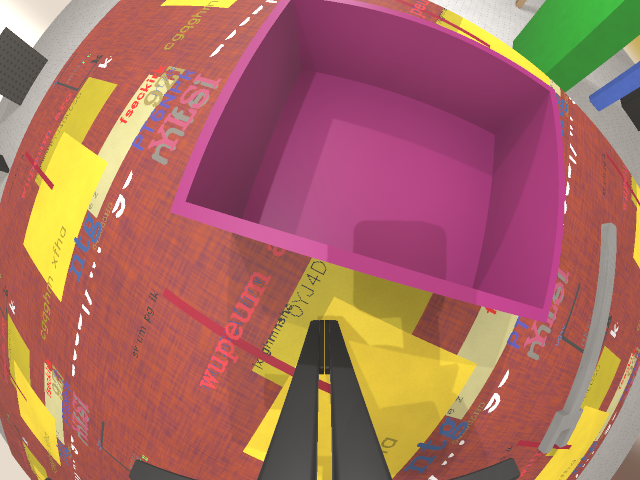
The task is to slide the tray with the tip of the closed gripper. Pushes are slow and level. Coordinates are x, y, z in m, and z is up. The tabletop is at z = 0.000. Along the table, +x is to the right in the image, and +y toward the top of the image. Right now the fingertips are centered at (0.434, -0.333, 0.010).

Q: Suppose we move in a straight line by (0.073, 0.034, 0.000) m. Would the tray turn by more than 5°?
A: Yes

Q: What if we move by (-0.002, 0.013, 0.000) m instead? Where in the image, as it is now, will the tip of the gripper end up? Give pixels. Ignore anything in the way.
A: (319, 291)

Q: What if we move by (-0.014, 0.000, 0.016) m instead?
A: (284, 333)

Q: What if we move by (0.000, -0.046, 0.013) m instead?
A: (323, 433)

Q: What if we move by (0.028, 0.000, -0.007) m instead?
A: (386, 317)
